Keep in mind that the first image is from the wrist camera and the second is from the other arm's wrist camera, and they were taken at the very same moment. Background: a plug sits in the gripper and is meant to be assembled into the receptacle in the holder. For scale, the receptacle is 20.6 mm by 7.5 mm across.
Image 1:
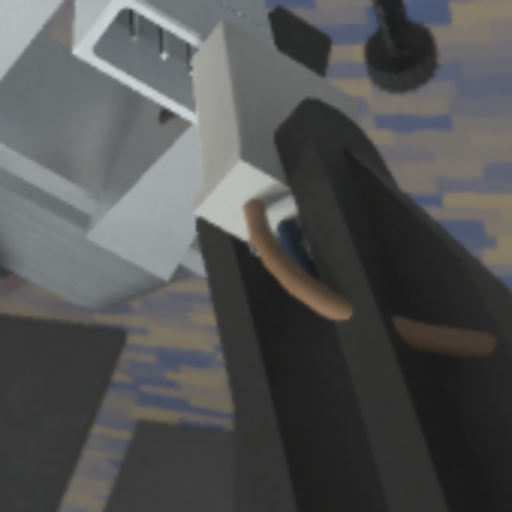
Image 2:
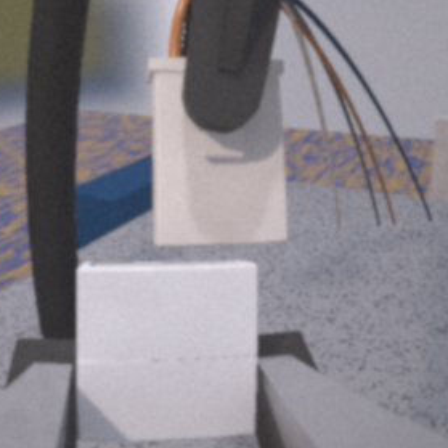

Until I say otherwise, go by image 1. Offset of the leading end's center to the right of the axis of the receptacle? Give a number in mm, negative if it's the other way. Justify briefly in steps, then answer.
Leading end at [274, 79], receptacle at [179, 71]
Gap along the axis ≈ 2.3 mm
Pushed straight in, it lands at [272, 69]
Its miss has a component of 92.8 px right
Scale that way ≈ 8.52 px/mm
Offset = 92.8 / 8.52 = 10.9 mm
So: 10.9
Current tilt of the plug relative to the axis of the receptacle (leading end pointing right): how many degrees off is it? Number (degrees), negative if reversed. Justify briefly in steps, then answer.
Leading end at [274, 79]
20 mm back along its center line: [295, 184]
If it were straight, that would be at [295, 184]
The difference has a component of 0.0 px right
At about 9.79 px/mm, that's 0.0 / 9.79 = 0.0 mm
Its back end leans asin(0.0 / 20) = 0° that way
So: 0
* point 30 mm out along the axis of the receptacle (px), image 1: [190, 233]
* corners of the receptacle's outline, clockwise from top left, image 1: [124, 4], [267, 89], [230, 134], [88, 52]
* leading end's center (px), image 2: [220, 244]
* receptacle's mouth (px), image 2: [164, 264]
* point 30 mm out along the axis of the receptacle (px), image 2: [161, 55]
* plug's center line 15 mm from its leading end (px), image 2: [217, 147]
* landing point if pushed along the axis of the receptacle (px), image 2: [220, 260]
